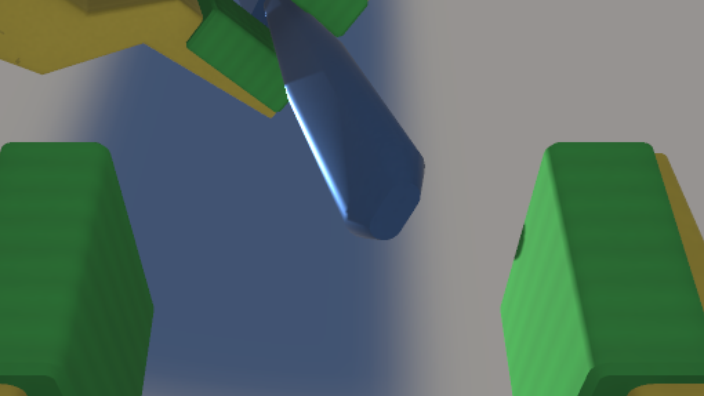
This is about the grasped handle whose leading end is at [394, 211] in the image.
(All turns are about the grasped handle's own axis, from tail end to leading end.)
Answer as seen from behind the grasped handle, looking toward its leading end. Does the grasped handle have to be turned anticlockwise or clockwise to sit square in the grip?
Anticlockwise

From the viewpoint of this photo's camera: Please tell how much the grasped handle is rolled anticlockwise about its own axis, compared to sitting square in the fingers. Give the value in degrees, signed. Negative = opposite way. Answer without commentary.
11

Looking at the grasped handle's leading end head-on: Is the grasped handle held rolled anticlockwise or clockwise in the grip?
Anticlockwise

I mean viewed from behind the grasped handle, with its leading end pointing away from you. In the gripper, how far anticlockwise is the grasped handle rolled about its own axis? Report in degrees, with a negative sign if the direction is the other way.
-11
